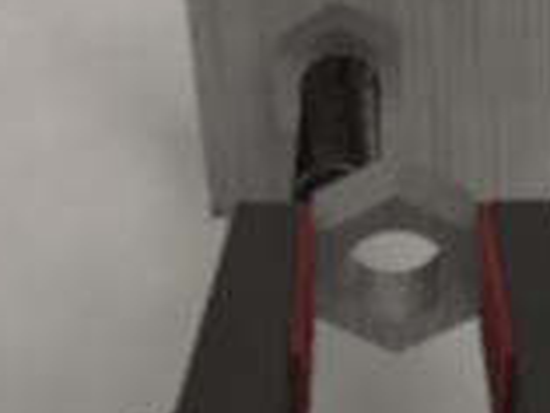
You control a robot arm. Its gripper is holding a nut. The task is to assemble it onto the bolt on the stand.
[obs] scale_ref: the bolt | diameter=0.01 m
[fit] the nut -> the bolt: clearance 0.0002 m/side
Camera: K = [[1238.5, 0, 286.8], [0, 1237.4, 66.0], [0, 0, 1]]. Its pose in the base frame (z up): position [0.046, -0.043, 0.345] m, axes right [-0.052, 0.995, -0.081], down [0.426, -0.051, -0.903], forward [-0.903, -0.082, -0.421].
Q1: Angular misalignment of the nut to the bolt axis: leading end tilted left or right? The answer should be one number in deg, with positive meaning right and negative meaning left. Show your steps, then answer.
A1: Leading end at [393, 229]
10 mm back along its center line: [396, 286]
If it were straight, that would be at [396, 286]
The difference has a component of 0.0 px right
At about 10.5 px/mm, that's 0.0 / 10.5 = 0.0 mm
Its tail end leans asin(0.0 / 10) = 0° that way
Answer: 0

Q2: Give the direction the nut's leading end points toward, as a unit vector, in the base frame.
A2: [-1.00, 0.00, 0.00]

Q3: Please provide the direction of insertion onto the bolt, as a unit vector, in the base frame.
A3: [-1.00, 0.00, 0.00]

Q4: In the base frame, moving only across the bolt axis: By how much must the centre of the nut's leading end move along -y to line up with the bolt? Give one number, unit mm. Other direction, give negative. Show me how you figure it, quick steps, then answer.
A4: Move right ≈ -6.0 mm, along [0.00, 1.00, -0.05]
Move farther from the camera ≈ 0.5 mm, along [0.00, -0.05, -1.00]
y: -6.0 × 1.0 + 0.5 × -0.05 = -6.0 mm
Answer: 6.0

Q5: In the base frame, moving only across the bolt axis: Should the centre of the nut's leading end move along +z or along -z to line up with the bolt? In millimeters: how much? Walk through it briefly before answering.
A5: Move right ≈ -6.0 mm, along [0.00, 1.00, -0.05]
Move farther from the camera ≈ 0.5 mm, along [0.00, -0.05, -1.00]
z: -6.0 × -0.05 + 0.5 × -1.0 = -0.2 mm
Answer: -z, 0.2 mm

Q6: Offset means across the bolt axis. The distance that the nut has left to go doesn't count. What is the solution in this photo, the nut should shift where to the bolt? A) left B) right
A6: A
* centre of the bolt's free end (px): [336, 204]
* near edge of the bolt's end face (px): [335, 166]
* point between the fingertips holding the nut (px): [394, 251]
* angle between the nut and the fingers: 0°
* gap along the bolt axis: 5.7 mm
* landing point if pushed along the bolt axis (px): [392, 200]
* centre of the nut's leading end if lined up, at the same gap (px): [335, 234]
